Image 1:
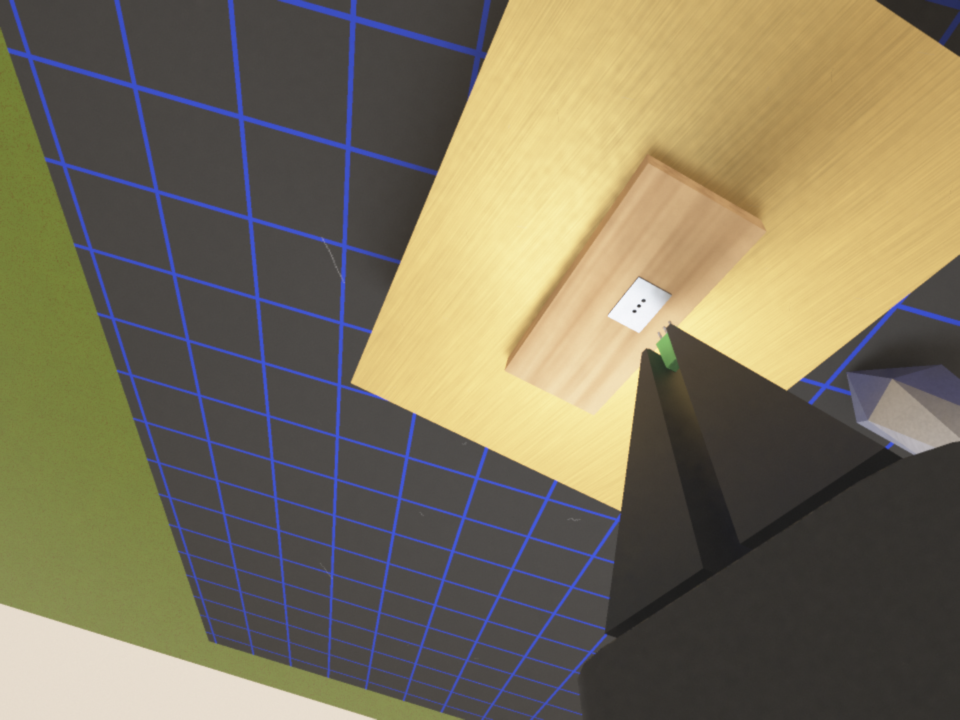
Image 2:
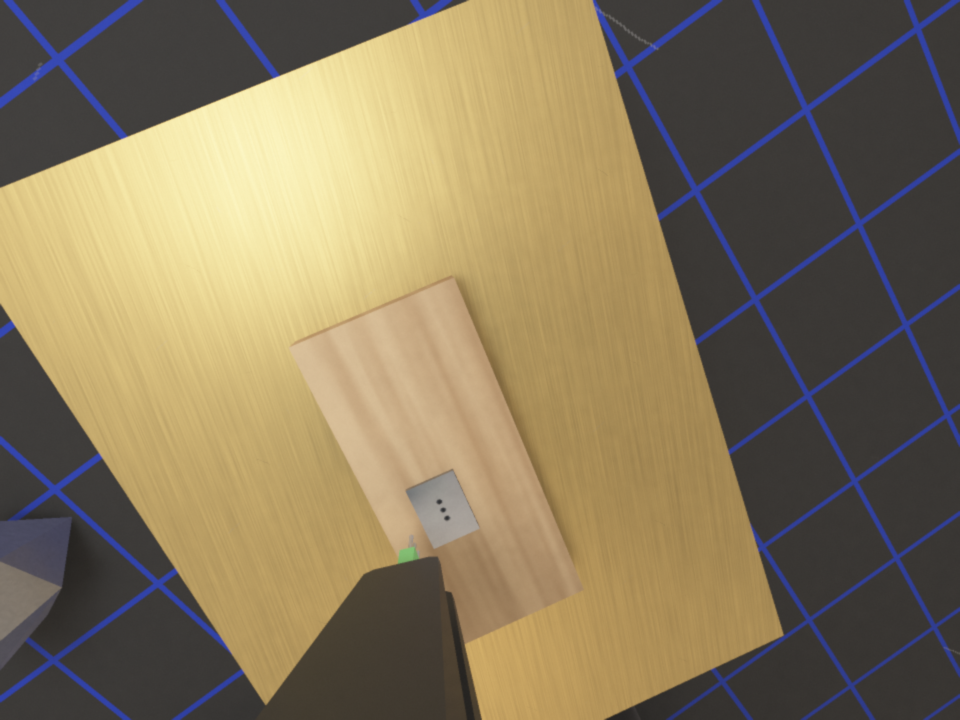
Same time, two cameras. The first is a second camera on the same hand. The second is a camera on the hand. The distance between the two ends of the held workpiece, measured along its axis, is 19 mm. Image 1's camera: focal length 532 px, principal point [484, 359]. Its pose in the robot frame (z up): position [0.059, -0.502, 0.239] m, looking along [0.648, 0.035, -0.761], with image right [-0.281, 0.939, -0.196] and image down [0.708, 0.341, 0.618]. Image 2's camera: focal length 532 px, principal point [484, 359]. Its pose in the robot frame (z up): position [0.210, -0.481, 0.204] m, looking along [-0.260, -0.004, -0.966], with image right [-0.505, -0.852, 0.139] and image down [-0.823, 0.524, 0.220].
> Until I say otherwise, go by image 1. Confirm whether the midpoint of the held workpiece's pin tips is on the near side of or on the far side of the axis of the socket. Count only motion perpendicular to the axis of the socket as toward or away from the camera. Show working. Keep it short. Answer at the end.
Image 1: tip at [664, 327], socket at [639, 306]
Image 2: tip at [414, 544], socket at [443, 510]
Let g be the gap along the axis, d the offset away from image 1's camera, and s the offset to the right in image 1
s ≈ 7.5 mm
In image 1 it looks 7.5 mm out along the axis: 0.54 g + 0.84 d - 0.03 s = 7.5
In image 2 it looks 6.7 mm out along the axis: 0.48 g - 0.49 d + 0.73 s = 6.7
Solving: g = 7.2 mm, d = 4.6 mm
Answer: Far side
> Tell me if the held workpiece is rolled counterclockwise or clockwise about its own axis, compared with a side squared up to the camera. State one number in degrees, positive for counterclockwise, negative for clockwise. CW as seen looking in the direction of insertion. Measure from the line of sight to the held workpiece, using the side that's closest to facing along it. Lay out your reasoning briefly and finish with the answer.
Across its tip, its midline runs from [657, 333] to [670, 320]
Square to the camera, that would run from [655, 331] to [672, 323]
So it's rolled about 26° counterclockwise
Answer: 26
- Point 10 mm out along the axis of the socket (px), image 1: [639, 322]
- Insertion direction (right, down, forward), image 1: [0.20, -0.62, 0.76]
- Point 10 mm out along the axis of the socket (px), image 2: [446, 531]
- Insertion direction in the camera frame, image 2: [-0.14, -0.22, 0.97]
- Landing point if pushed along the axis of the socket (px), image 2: [414, 528]
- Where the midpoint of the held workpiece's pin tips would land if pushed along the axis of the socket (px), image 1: [662, 315]
